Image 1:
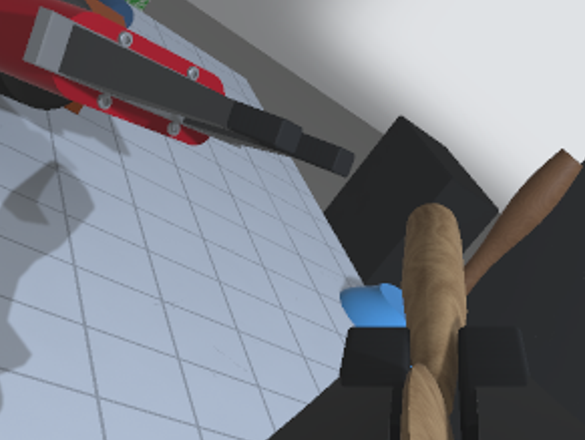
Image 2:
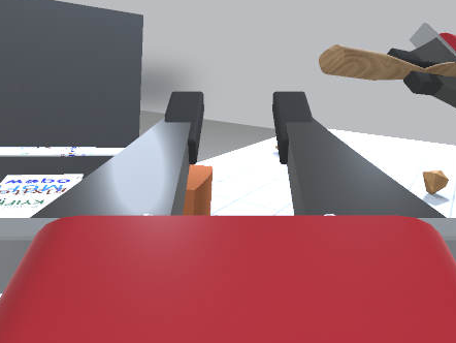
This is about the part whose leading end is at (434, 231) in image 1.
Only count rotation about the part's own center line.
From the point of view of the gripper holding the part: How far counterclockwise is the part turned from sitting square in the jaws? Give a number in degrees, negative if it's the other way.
+13
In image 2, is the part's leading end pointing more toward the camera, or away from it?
Toward
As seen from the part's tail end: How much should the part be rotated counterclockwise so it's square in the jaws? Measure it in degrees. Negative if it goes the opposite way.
-13
